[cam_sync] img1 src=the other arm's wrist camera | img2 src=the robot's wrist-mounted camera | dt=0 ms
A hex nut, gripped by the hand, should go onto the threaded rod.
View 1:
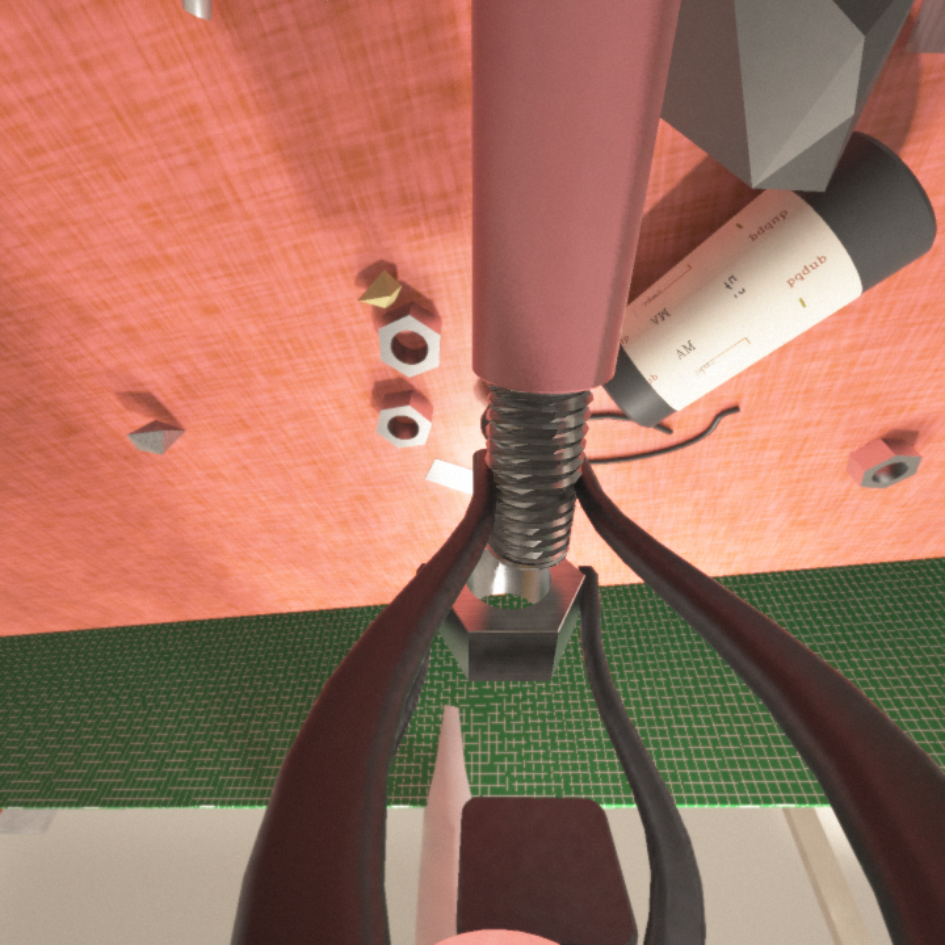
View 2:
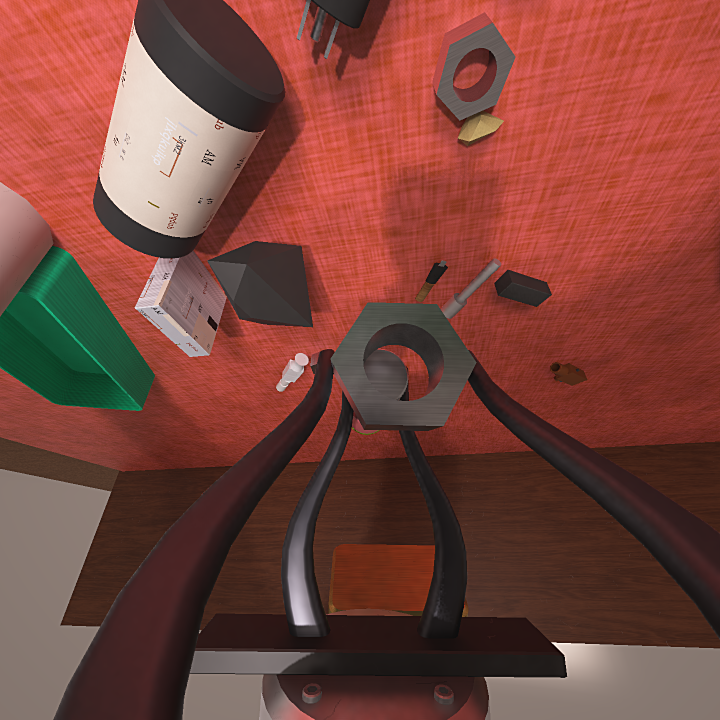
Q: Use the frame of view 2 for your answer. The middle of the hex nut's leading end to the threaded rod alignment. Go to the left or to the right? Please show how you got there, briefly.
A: Leading end at [395, 376], threaded rod at [379, 375]
Gap along the axis ≈ 8.0 mm
Pushed straight on, it lands at [392, 382]
Its miss has a component of 12.3 px to the right
Scale that way ≈ 3.04 px/mm
Offset = 12.3 / 3.04 = 4.0 mm
Answer: left
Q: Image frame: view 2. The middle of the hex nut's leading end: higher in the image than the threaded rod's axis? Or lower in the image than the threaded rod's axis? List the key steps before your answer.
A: Leading end at [395, 376], threaded rod at [379, 375]
Gap along the axis ≈ 8.0 mm
Pushed straight on, it lands at [392, 382]
Its miss has a component of 6.6 px toward the bottom of the picture
Scale that way ≈ 2.97 px/mm
Offset = 6.6 / 2.97 = 2.2 mm
Answer: lower
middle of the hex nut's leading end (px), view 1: [507, 574]
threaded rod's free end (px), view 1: [526, 543]
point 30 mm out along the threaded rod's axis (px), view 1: [518, 628]
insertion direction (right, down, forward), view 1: [0.00, -0.86, -0.52]
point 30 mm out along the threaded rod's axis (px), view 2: [389, 345]
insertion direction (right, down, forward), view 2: [-0.02, 0.29, 0.96]
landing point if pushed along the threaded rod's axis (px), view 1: [509, 549]
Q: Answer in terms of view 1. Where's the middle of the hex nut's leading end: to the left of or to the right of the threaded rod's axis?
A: left
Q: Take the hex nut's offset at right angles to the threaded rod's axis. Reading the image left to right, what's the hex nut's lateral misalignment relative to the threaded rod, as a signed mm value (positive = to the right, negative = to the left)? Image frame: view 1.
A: -3.7 mm
